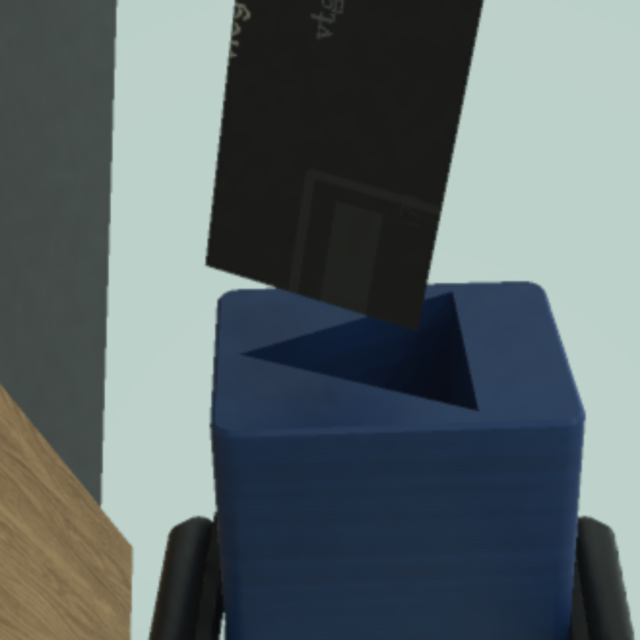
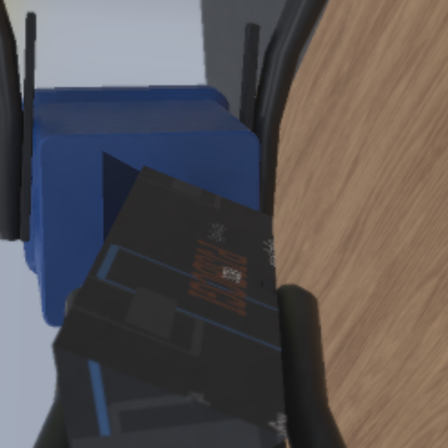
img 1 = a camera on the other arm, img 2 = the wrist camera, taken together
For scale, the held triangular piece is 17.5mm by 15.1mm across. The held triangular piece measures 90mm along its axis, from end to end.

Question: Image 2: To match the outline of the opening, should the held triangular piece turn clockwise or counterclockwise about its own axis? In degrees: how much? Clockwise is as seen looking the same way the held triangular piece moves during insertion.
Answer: clockwise, 8°
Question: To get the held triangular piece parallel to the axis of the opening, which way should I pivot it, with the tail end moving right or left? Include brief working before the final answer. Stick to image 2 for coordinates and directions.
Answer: Tip at [193, 227]
50 mm back along its center line: [172, 321]
If it were straight, that would be at [261, 332]
The difference has a component of 87.5 px left
At about 10.39 px/mm, that's 87.5 / 10.39 = 8.4 mm
Its tail end leans asin(8.4 / 50) = 10° that way, so its tip points right
Answer: right
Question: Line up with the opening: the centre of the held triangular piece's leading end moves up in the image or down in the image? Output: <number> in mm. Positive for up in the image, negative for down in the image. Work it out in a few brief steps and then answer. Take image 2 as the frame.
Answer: Tip at [193, 227], opening at [150, 231]
Gap along the axis ≈ 7.8 mm
Pushed straight in, it lands at [185, 215]
Its miss has a component of 14.4 px up in the image
Scale that way ≈ 7.47 px/mm
Offset = 14.4 / 7.47 = 1.9 mm
Answer: -1.9
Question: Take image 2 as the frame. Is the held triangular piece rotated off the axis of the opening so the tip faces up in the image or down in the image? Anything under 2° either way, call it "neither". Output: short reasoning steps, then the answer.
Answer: Tip at [193, 227]
50 mm back along its center line: [172, 321]
If it were straight, that would be at [261, 332]
The difference has a component of 12.5 px up in the image
At about 10.12 px/mm, that's 12.5 / 10.12 = 1.2 mm
Its tail end leans asin(1.2 / 50) = 1° that way, so its tip points down in the image
Answer: neither
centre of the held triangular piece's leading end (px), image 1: [332, 273]
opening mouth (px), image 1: [389, 349]
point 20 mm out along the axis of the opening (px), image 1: [389, 112]
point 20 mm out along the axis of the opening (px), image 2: [167, 265]
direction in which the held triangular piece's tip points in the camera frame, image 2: [0.06, -0.27, 0.96]
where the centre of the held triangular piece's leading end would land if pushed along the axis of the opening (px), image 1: [334, 362]
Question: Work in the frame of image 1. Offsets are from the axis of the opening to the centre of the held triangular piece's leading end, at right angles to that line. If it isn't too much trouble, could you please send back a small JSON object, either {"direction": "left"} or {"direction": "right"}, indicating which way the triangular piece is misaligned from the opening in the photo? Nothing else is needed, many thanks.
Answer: {"direction": "left"}
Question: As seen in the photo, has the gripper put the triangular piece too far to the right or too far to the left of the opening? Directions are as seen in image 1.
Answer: It has put it too far to the left.
